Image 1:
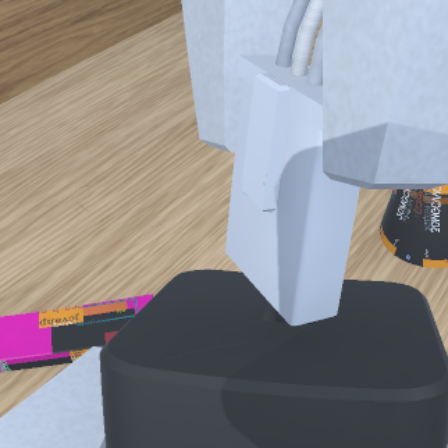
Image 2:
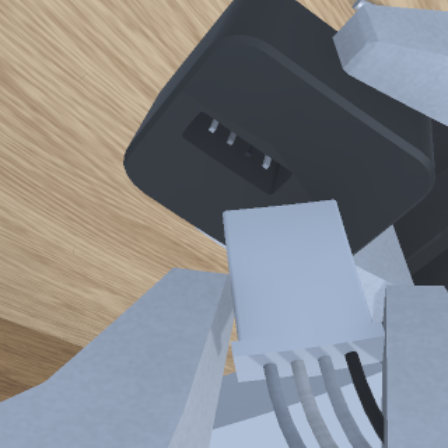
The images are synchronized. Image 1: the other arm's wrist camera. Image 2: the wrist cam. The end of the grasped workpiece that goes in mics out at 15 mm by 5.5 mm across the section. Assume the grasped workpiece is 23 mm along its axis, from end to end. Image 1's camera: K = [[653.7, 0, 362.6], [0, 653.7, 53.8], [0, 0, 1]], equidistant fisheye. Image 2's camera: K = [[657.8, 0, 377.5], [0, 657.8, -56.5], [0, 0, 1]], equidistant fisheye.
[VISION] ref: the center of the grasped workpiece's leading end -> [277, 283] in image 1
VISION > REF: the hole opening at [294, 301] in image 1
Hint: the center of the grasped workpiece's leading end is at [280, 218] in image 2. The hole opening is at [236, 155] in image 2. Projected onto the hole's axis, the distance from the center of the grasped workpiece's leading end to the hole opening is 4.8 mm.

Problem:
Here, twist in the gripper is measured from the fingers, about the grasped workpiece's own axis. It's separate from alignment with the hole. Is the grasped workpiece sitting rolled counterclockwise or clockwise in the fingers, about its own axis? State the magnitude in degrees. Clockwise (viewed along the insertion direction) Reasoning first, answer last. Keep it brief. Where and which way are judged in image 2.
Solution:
Across its tip, its midline runs from [223, 223] to [335, 211]
Square in the fingers, that would run from [224, 224] to [335, 210]
So it's rolled about 1° clockwise
=> clockwise, 1°

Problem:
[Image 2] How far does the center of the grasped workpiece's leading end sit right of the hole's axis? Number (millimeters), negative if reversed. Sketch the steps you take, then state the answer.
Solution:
Tip at [280, 218], hole at [236, 155]
Gap along the axis ≈ 4.8 mm
Pushed straight in, it lands at [285, 194]
Its miss has a component of 57.3 px right
Scale that way ≈ 7.36 px/mm
Offset = 57.3 / 7.36 = 7.8 mm
=> +7.8

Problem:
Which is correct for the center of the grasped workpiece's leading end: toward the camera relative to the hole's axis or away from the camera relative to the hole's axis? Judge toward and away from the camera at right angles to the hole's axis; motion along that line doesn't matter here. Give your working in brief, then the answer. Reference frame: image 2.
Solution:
Image 2: tip at [280, 218], hole at [236, 155]
Image 1: tip at [277, 283], hole at [294, 301]
Let g be the gap along the axis, d the offset away from image 2's camera, and s the offset to the right in image 2
s ≈ 7.8 mm
In image 2 it looks 6.2 mm out along the axis: 0.64 g + 0.76 d - 0.05 s = 6.2
In image 1 it looks 1.8 mm out along the axis: 0.95 g - 0.1 d - 0.3 s = 1.8
Solving: g = 4.8 mm, d = 4.6 mm
=> away

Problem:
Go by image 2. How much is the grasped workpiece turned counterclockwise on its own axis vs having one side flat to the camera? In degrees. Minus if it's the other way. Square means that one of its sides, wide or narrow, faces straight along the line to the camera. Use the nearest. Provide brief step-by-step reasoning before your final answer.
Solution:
Across its tip, its midline runs from [223, 223] to [335, 211]
Square to the camera, that would run from [224, 226] to [335, 208]
So it's rolled about 5° clockwise
=> -5

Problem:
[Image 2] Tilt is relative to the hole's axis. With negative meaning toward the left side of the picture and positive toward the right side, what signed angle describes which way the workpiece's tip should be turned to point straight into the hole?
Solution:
+17°

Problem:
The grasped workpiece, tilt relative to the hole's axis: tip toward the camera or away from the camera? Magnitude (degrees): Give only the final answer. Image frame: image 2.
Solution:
0°

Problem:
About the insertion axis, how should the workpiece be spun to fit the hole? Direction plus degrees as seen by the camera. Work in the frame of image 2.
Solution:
CW 37°

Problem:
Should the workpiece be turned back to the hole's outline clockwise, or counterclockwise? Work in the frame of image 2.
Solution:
clockwise

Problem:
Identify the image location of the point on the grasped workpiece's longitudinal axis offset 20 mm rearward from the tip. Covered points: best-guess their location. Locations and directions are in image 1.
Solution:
[302, 104]

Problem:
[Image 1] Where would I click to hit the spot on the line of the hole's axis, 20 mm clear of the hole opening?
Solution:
[301, 136]

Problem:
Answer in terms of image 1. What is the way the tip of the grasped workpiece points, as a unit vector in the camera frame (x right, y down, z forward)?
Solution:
[-0.16, 0.97, 0.20]

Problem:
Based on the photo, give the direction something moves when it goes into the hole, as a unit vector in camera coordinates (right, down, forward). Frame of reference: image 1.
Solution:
[-0.05, 1.00, -0.07]

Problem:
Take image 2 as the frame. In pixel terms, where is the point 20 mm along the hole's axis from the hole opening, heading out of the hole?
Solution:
[201, 261]

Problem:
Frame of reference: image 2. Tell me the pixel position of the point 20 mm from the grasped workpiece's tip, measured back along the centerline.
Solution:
[306, 342]

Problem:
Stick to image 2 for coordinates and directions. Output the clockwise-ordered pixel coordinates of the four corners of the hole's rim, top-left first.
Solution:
[201, 110], [294, 173], [270, 196], [179, 135]

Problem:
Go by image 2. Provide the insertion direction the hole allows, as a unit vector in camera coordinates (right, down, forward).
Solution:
[0.03, -0.33, 0.94]

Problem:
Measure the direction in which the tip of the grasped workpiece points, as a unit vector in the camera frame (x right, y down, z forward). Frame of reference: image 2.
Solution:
[-0.25, -0.40, 0.88]

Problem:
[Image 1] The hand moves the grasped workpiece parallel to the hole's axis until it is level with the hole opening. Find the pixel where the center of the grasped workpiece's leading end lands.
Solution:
[276, 326]
